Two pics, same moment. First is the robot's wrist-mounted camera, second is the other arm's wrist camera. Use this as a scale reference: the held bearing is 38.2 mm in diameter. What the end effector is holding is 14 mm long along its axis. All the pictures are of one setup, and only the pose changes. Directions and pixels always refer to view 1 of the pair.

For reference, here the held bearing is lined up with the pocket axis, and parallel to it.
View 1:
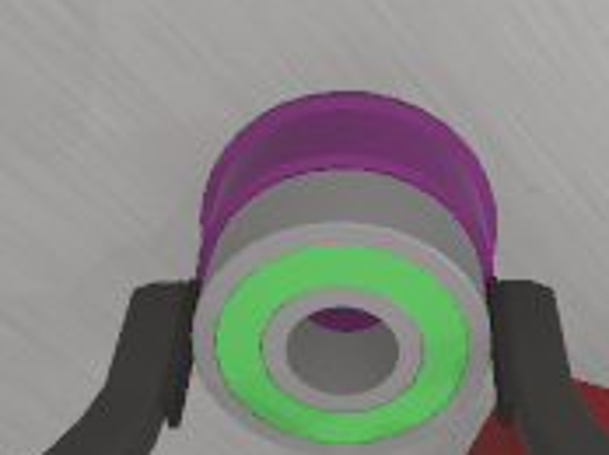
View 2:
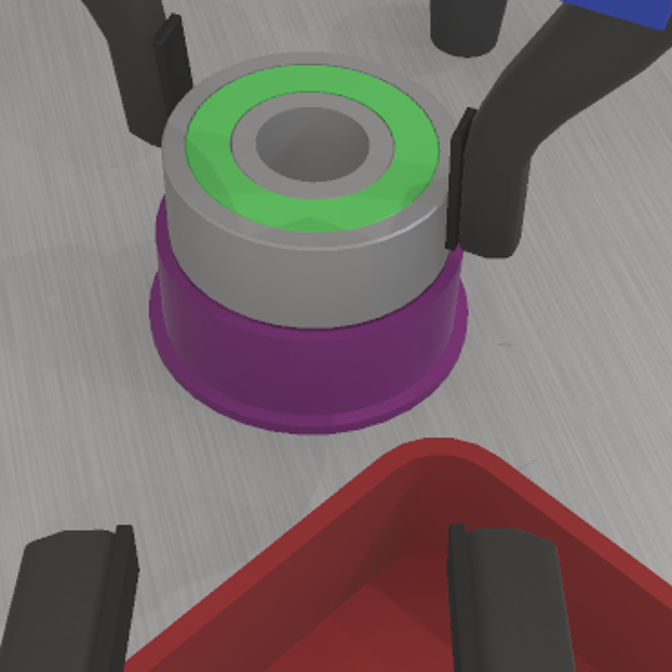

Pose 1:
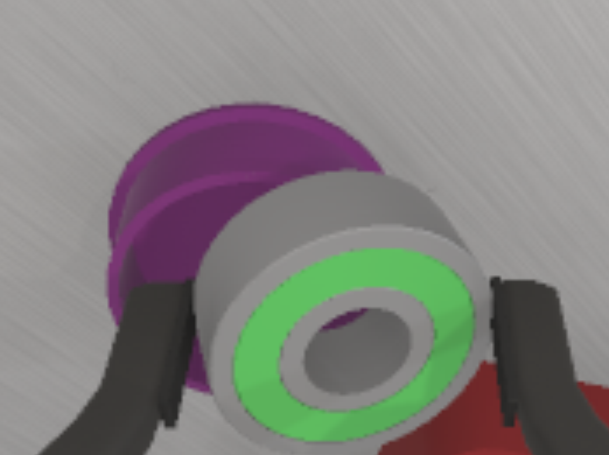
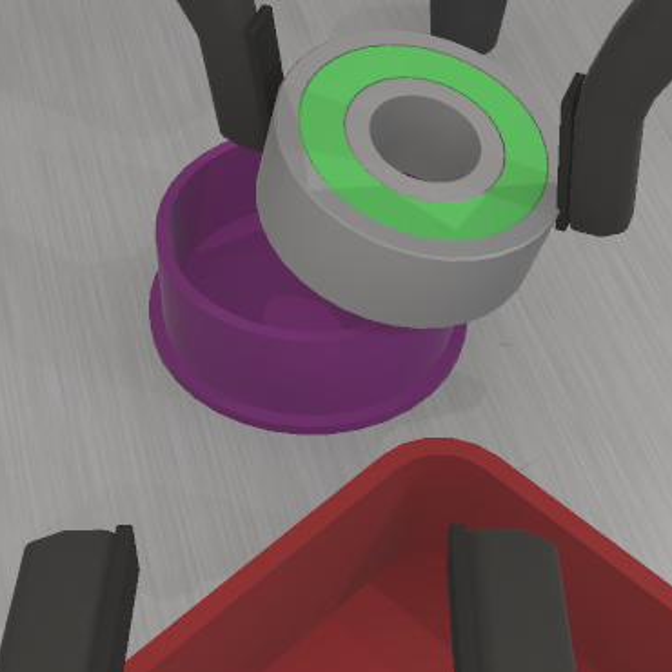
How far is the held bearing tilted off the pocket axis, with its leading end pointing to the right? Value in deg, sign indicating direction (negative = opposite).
-12
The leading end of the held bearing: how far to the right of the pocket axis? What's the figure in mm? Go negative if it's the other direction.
11
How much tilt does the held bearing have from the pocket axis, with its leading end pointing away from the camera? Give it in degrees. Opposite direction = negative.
0
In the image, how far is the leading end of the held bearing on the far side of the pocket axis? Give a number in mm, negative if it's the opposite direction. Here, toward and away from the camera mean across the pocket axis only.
-4
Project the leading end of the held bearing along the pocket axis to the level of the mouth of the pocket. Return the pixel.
(329, 272)
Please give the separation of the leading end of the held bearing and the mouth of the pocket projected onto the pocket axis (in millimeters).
4

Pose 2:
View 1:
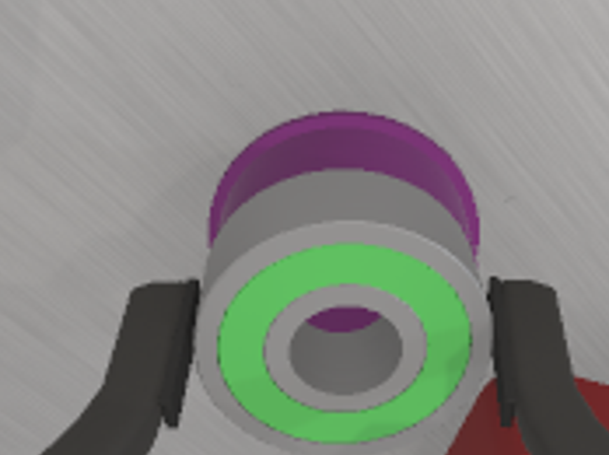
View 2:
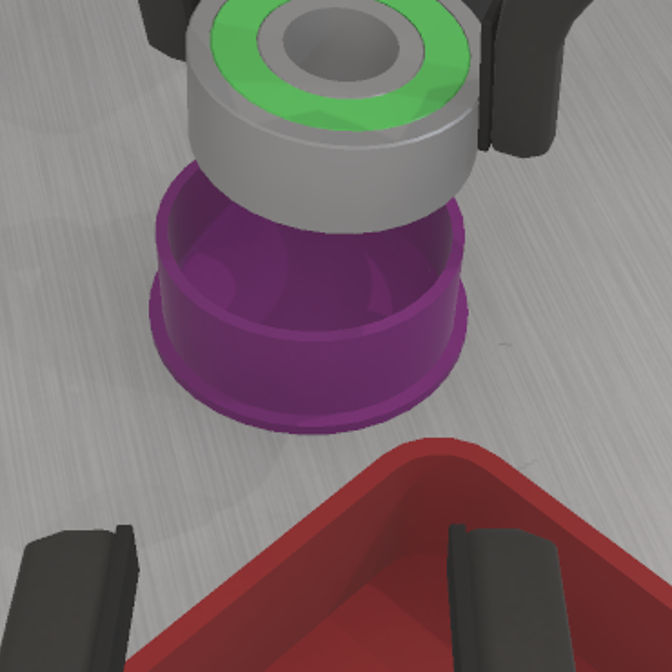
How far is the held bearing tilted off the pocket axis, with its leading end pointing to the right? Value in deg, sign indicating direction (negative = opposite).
-2
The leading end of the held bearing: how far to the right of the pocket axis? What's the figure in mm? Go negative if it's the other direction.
0
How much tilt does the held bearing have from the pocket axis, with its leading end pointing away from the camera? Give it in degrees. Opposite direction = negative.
0
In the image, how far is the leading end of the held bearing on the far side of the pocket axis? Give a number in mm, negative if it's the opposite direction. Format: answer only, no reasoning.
-7
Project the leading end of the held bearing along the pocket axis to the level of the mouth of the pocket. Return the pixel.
(341, 251)
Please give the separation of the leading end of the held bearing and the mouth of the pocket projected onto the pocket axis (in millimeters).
11

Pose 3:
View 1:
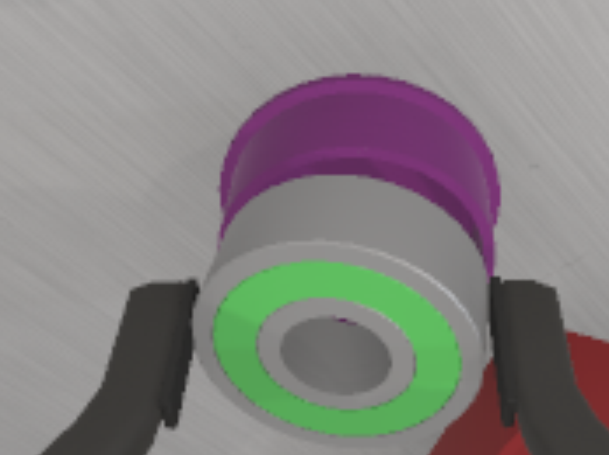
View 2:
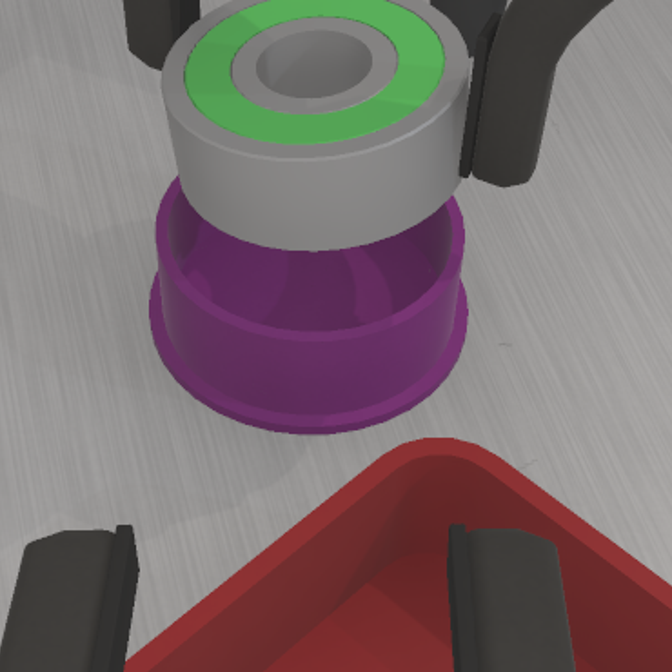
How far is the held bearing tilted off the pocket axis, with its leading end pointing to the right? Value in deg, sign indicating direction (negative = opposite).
7
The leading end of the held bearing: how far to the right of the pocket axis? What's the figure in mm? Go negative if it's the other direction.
0
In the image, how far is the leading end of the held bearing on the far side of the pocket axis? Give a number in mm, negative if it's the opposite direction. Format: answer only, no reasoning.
-4
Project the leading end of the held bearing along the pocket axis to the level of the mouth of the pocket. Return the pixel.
(355, 244)
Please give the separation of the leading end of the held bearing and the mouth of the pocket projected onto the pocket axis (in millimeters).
9
